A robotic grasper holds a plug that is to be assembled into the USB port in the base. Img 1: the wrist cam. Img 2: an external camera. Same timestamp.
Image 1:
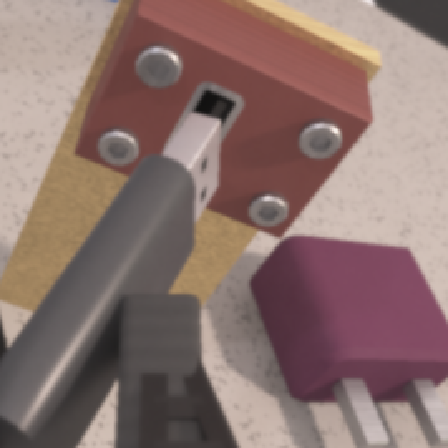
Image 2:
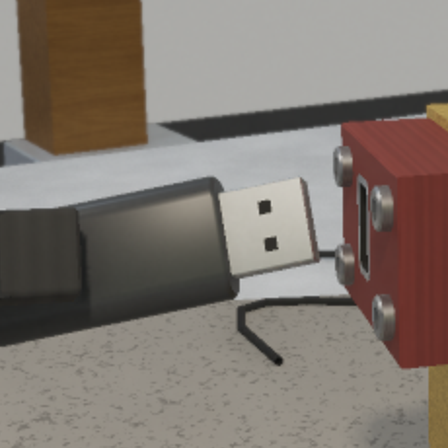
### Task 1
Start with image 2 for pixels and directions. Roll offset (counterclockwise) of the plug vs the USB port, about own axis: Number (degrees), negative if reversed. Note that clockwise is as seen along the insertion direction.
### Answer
+24
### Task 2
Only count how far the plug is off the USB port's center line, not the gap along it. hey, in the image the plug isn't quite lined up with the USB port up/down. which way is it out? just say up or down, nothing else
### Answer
up
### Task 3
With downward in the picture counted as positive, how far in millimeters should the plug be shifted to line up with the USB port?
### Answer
+2 mm
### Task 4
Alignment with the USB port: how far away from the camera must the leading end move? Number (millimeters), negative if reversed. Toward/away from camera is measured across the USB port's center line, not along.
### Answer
0
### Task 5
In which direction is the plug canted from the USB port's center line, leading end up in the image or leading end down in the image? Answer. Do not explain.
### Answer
up
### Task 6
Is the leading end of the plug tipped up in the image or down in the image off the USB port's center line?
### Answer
up
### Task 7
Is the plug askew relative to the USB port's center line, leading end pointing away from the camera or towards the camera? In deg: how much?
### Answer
towards, 19 degrees
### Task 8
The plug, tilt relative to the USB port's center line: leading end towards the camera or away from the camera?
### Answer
towards
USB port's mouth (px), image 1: [202, 127]
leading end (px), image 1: [204, 150]
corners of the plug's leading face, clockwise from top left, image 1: [190, 110], [221, 119], [218, 186], [189, 178]
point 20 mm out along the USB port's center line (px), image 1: [193, 217]
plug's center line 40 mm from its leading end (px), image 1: [64, 368]
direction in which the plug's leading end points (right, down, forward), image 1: [0.42, -0.72, 0.55]
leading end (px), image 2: [310, 219]
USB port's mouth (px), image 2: [363, 227]
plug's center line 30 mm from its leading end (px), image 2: [101, 262]
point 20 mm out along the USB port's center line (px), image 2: [221, 238]
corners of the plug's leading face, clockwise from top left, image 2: [300, 175], [306, 180], [320, 262], [315, 259]
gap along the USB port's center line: 8 mm
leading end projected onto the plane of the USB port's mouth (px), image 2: [363, 215]
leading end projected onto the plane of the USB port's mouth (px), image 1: [207, 118]
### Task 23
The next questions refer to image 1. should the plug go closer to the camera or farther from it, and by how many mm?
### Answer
farther from the camera, 2 mm
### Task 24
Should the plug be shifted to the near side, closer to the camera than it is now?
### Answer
No
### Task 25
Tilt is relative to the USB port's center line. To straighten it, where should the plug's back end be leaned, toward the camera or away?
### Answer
It should be leaned toward the camera.
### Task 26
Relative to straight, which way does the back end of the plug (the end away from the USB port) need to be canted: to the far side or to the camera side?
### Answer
Camera side
